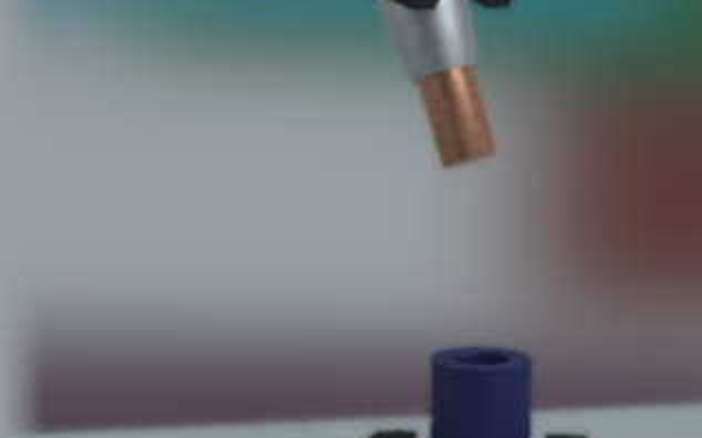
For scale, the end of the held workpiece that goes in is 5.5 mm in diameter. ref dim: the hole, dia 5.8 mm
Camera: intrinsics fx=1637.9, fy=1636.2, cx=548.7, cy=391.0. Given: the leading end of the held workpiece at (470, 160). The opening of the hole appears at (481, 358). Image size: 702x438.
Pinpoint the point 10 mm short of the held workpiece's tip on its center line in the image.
(440, 59)
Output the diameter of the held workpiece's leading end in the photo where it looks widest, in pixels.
58
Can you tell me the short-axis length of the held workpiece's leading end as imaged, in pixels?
6
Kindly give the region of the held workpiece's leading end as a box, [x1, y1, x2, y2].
[442, 152, 497, 169]
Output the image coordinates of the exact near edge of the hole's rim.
(481, 364)
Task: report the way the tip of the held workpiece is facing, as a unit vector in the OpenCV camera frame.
[0.28, 0.96, 0.05]
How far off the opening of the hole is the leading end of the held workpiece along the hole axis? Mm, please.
21.5 mm
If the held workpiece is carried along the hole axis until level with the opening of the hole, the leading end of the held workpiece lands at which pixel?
(467, 379)
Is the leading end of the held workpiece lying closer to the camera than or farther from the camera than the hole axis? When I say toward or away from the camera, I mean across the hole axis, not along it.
closer
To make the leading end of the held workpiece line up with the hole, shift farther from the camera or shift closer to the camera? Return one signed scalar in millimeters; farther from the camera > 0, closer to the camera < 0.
+9.1
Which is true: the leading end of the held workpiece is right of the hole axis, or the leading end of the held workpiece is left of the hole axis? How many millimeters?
1.4 mm left
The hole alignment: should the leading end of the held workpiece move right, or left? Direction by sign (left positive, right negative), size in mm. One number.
-1.4
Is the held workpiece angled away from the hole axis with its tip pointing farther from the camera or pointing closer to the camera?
closer
